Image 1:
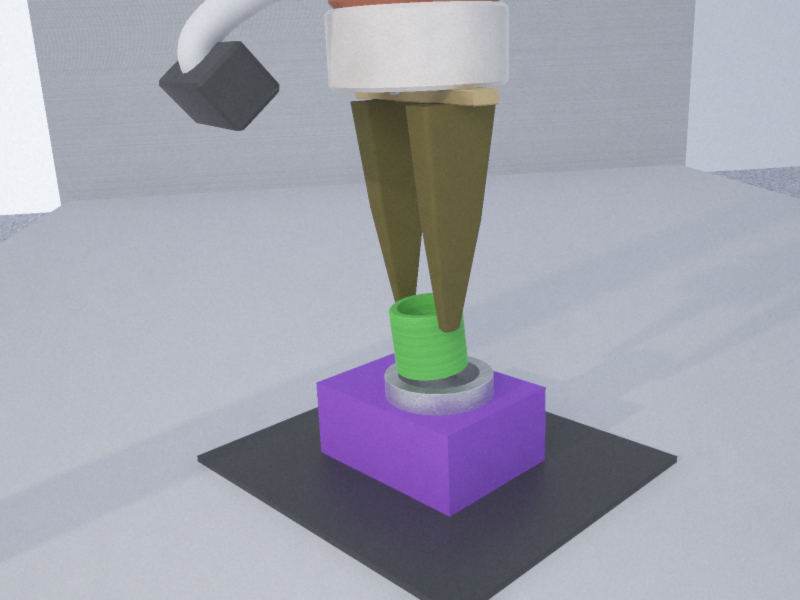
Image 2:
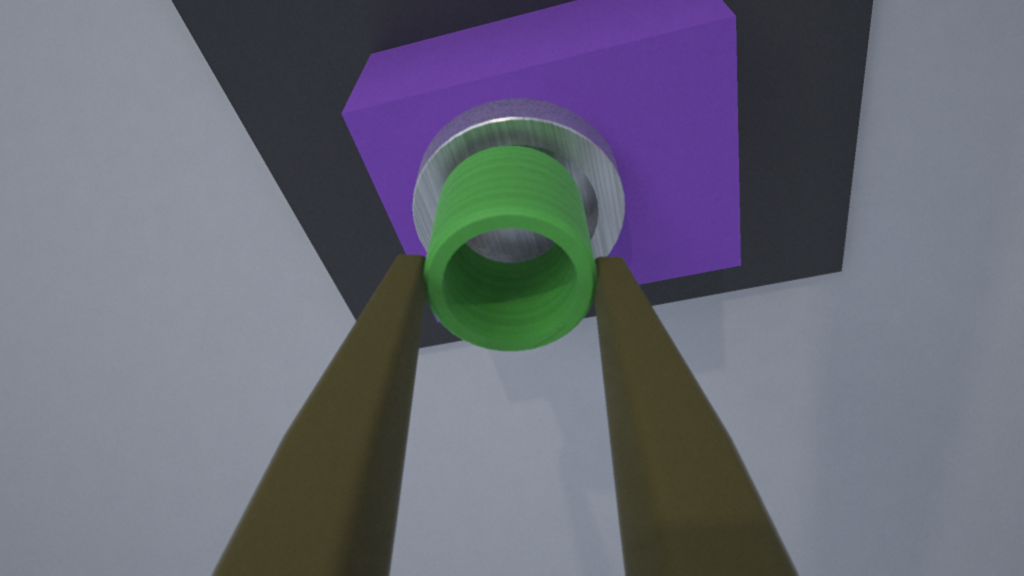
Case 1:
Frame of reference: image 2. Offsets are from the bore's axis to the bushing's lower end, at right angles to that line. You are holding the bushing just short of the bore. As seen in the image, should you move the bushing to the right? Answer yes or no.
Yes
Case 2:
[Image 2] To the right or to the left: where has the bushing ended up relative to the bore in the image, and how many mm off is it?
To the left, 2.0 mm
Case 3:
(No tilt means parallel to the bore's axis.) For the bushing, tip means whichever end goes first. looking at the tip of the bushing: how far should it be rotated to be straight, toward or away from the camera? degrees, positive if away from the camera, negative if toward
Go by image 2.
-6°
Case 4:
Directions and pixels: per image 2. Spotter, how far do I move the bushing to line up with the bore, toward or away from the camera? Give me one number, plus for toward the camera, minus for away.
-4.7 mm
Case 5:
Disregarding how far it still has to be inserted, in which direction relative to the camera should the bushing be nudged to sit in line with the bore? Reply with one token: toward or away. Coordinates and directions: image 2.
away
